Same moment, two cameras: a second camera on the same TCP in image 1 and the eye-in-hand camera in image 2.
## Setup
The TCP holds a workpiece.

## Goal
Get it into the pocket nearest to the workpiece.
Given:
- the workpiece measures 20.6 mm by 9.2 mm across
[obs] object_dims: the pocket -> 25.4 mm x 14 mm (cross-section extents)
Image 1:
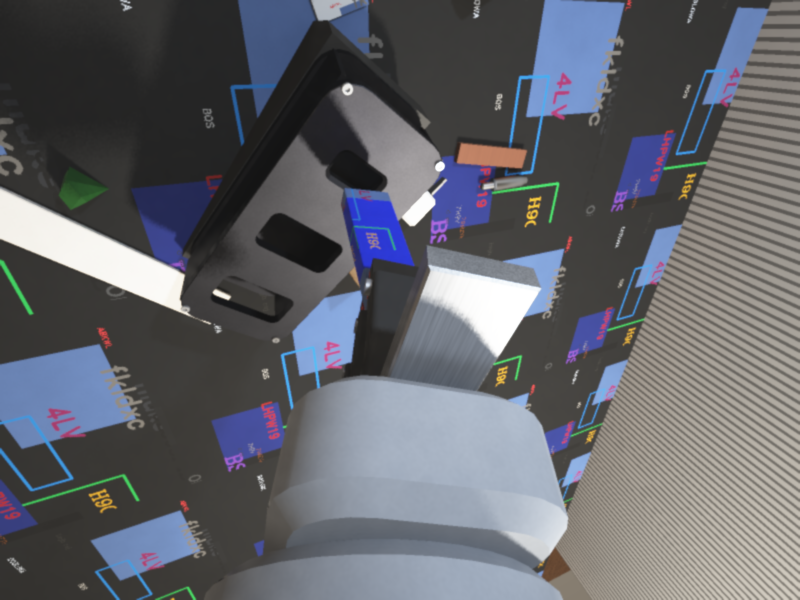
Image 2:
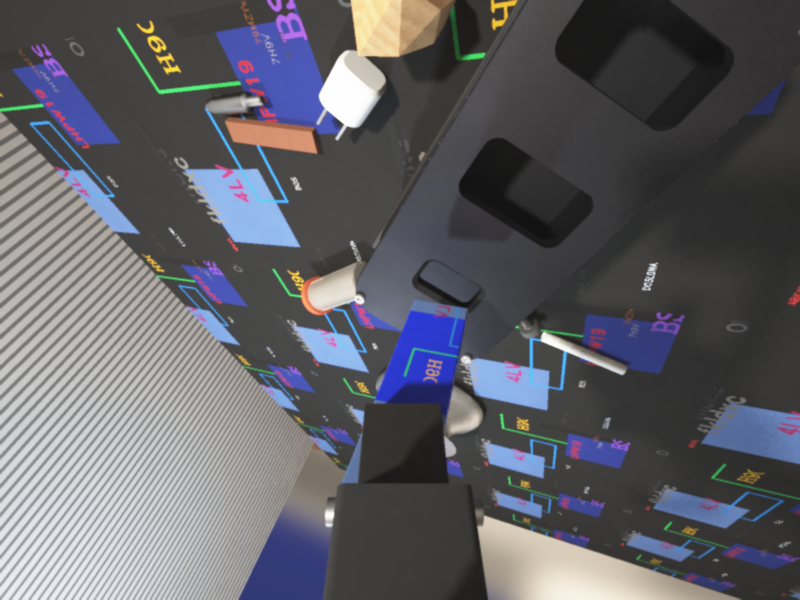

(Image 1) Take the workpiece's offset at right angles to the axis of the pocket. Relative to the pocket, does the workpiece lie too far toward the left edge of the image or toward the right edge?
It lies too far toward the right edge.
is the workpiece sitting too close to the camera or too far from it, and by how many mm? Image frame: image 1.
too far from the camera, 0.8 mm
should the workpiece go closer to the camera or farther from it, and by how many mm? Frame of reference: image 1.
closer to the camera, 0.8 mm
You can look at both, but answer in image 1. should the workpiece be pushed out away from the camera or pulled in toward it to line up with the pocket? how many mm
pulled in toward the camera, 0.8 mm
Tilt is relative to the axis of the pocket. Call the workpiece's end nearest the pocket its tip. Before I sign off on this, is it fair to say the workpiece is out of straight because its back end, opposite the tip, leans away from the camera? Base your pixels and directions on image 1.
Yes
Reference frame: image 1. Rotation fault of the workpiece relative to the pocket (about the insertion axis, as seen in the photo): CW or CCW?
CCW
